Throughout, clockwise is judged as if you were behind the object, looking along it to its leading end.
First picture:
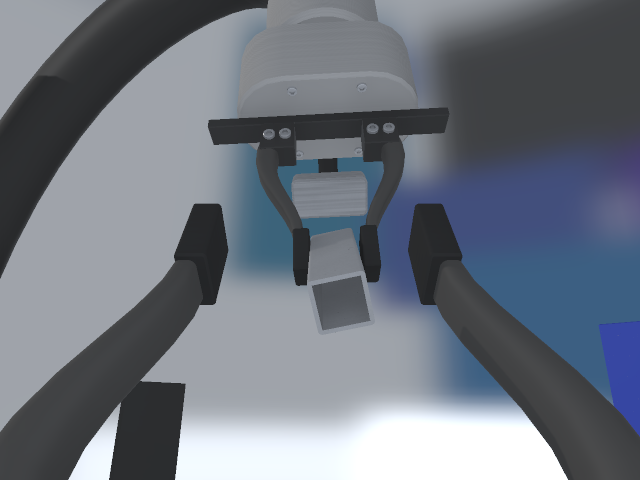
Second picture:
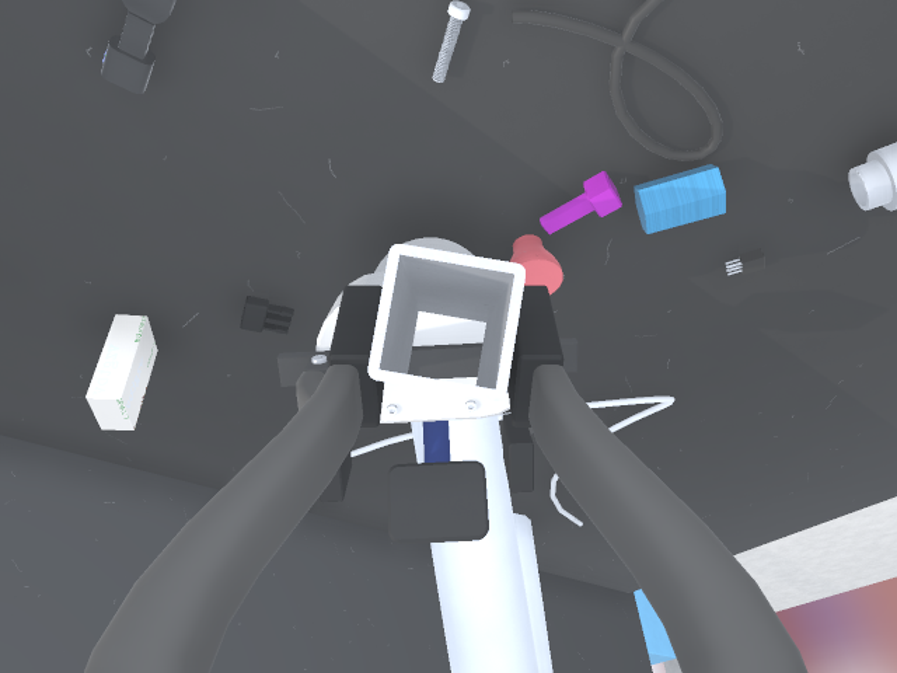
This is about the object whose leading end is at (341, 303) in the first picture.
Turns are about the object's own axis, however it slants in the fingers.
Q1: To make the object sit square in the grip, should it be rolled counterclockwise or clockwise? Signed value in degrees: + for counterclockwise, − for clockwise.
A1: +10

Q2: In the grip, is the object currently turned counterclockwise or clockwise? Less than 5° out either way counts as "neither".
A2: Clockwise
